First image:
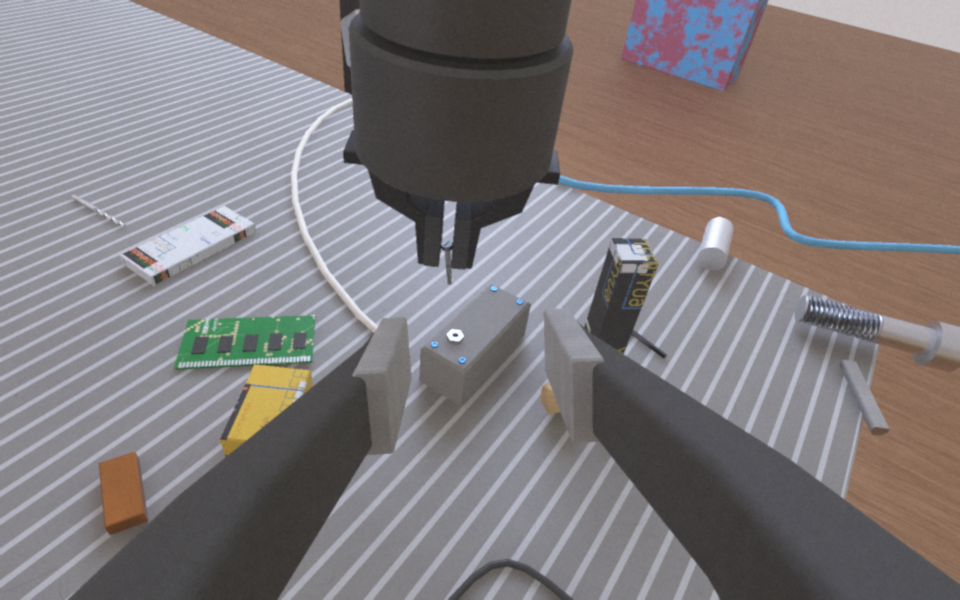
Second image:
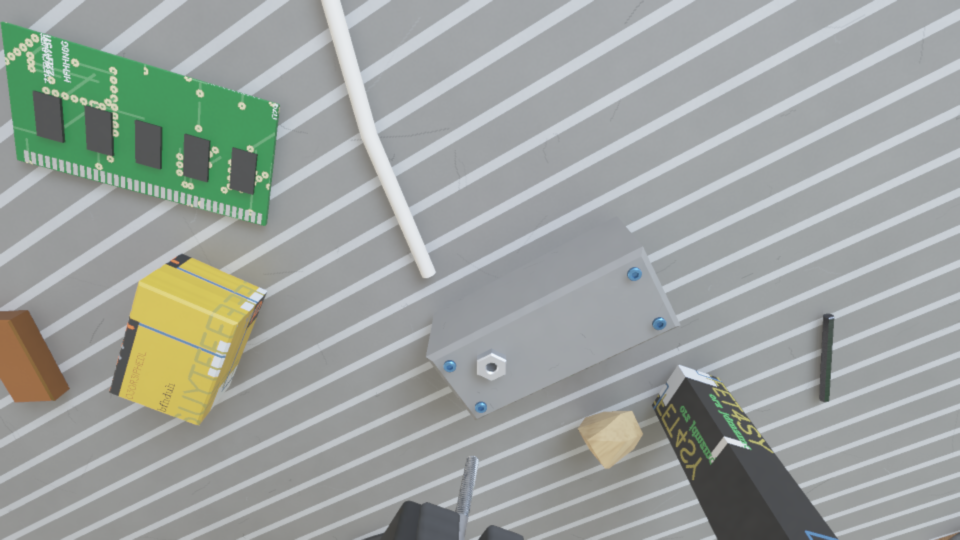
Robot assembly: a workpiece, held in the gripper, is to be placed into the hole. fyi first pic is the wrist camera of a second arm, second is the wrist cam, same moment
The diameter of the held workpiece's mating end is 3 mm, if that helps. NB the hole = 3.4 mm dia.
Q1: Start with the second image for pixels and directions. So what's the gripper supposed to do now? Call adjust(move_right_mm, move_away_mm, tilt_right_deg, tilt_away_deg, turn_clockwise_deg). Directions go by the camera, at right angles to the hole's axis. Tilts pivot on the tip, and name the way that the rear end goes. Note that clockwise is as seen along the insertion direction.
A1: adjust(5.1, 2.3, 8, -2, 0)
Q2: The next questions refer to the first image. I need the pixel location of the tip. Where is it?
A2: x=449, y=283
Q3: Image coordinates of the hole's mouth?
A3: x=455, y=335
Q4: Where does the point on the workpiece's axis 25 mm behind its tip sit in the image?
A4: x=446, y=247
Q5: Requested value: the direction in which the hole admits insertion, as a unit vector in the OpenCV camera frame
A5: [-0.10, 0.74, 0.67]
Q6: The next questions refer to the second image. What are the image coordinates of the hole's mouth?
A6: x=491, y=368
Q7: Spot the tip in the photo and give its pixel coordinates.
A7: x=472, y=460
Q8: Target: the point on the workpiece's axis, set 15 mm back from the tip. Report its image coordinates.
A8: x=460, y=520
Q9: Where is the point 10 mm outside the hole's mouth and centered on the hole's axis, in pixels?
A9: x=492, y=389
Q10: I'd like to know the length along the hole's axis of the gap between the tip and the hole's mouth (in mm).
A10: 38 mm
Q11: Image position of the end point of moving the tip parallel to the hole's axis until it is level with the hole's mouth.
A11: x=474, y=362
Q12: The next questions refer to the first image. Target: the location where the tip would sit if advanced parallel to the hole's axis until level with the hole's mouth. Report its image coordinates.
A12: x=445, y=334
